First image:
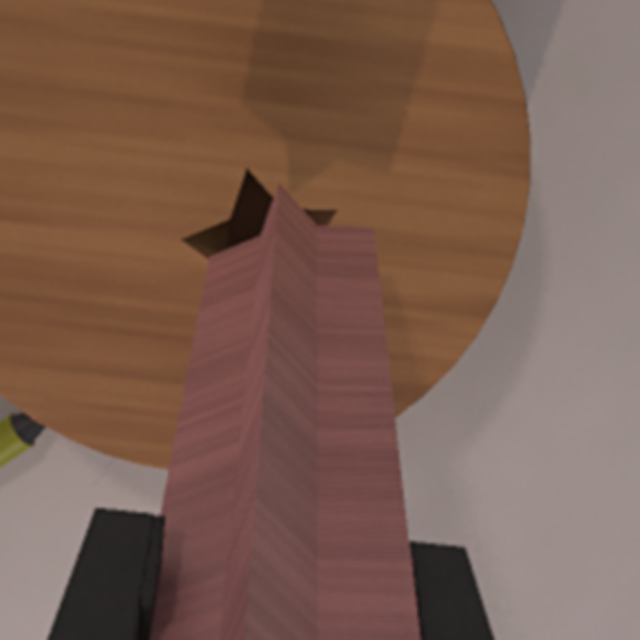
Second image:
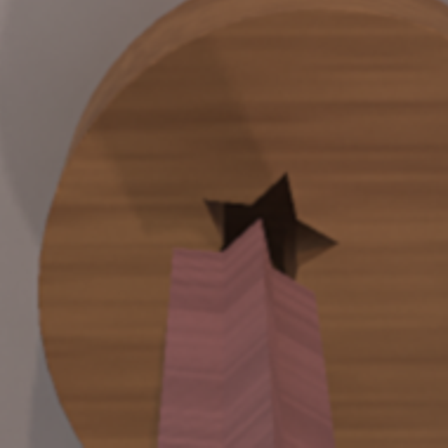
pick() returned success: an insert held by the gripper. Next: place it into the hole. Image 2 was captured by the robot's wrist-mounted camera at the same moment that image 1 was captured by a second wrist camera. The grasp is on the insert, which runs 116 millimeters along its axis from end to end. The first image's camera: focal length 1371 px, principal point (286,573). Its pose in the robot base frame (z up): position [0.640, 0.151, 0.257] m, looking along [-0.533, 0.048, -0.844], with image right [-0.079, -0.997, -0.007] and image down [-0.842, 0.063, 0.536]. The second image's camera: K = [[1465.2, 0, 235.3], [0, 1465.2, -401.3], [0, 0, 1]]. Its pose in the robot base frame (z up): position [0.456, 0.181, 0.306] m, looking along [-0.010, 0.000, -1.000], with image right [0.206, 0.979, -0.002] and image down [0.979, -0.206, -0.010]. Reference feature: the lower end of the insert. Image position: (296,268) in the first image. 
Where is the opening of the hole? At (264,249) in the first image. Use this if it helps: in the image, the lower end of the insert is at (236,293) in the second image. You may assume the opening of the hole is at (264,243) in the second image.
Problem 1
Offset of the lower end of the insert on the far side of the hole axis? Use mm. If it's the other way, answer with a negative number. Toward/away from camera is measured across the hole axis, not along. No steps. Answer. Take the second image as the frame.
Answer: +2
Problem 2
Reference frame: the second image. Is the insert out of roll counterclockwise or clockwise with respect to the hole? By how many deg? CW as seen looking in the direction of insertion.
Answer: 0°
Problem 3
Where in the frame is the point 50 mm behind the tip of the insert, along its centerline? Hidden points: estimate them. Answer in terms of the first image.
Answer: (291,412)
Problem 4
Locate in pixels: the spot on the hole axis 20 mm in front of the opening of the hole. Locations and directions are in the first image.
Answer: (261,295)
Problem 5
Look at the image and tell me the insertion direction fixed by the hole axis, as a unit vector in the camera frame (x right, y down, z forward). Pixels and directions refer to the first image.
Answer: [0.01, -0.54, 0.84]
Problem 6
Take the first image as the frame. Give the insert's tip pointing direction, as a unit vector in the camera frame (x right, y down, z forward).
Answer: [0.02, -0.53, 0.84]
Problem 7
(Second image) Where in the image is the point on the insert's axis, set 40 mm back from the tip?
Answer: (239,425)
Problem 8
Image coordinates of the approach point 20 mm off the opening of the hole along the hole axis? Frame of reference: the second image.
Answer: (266,296)
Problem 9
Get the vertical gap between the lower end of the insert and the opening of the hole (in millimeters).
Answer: 14 mm
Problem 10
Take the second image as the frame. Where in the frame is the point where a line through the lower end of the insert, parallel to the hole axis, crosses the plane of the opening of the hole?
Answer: (237,257)
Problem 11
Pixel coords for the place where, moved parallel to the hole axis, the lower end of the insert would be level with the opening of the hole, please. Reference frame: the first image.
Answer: (296,238)
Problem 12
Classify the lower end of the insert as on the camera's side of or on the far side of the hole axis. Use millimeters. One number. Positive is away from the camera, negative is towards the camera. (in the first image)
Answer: -2
